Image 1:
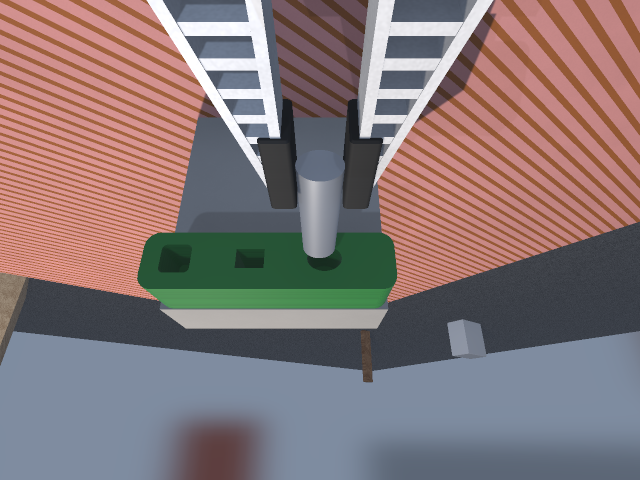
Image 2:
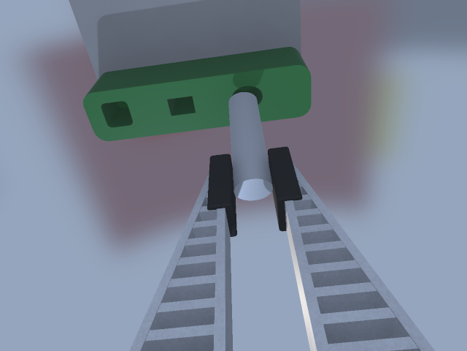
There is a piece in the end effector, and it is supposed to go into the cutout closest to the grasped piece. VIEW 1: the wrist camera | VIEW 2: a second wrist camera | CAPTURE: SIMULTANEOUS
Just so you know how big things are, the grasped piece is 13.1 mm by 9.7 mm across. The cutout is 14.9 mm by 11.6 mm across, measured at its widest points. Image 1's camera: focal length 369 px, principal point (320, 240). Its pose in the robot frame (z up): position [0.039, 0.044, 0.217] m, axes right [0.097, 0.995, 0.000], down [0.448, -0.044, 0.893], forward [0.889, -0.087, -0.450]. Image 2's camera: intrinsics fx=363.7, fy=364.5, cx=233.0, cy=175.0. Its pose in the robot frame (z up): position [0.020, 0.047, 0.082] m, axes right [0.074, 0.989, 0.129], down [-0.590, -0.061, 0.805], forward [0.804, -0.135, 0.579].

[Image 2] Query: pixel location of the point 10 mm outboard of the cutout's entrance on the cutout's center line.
(248, 106)

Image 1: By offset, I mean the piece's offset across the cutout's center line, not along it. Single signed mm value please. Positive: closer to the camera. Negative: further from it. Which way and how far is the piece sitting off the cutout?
-2

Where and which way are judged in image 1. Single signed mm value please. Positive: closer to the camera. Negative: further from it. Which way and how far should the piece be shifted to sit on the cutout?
2

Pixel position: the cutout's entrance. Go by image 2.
(247, 97)

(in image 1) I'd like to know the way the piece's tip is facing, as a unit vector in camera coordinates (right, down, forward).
[-0.01, 0.37, 0.93]

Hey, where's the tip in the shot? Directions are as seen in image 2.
(242, 101)

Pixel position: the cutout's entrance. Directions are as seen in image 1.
(324, 258)

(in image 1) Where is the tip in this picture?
(319, 246)

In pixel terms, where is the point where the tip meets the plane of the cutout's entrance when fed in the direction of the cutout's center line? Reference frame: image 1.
(319, 254)

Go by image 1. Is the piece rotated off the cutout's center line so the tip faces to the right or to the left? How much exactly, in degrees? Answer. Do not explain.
0 degrees

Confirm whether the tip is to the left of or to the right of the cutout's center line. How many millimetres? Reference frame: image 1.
Left, 2 mm

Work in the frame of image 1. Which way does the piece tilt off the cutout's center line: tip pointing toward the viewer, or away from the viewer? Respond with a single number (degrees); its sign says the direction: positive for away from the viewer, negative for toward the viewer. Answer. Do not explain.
5

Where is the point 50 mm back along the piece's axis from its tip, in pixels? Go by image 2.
(251, 171)

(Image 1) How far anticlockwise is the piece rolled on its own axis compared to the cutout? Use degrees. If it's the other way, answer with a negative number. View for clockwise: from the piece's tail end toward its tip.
0

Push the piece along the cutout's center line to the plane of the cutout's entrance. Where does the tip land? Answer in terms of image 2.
(242, 94)

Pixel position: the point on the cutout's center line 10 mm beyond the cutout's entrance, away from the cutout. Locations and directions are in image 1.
(324, 248)
